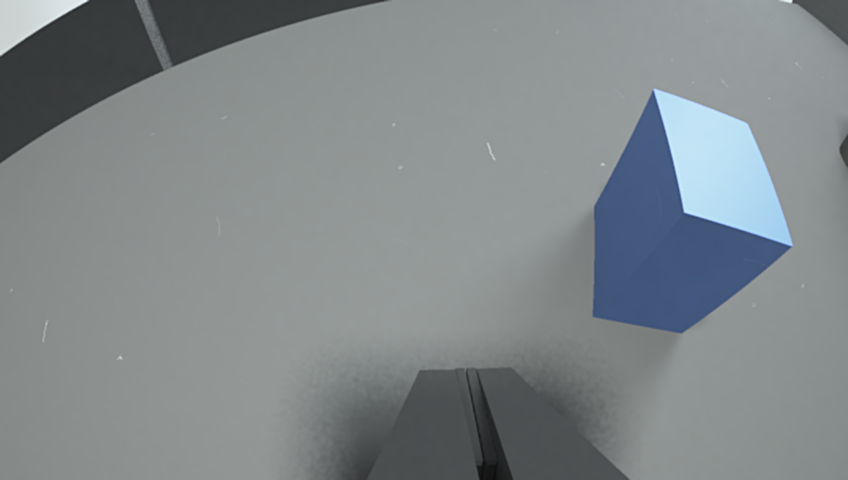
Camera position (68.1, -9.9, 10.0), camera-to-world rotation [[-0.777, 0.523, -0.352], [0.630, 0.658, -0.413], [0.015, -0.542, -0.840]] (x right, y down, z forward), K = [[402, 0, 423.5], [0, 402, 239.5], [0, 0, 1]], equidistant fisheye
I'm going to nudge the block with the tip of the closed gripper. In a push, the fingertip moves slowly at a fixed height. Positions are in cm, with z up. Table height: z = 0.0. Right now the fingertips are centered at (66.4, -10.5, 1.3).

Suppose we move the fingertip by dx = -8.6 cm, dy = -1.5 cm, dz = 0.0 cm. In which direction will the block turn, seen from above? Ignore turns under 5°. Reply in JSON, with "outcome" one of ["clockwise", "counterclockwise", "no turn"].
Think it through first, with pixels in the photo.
The push goes from (463, 397) to (626, 174).
In the photo, it goes mostly up.
The center of mass is at (676, 221). Projected to the push's height, it's at (656, 244).
The push's line passes left of the center of mass.
Pushing up, left of the center of mass, turns it clockwise.
Answer: {"outcome": "clockwise"}

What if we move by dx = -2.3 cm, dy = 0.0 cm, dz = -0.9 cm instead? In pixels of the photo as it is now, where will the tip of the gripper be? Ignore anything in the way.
(526, 345)
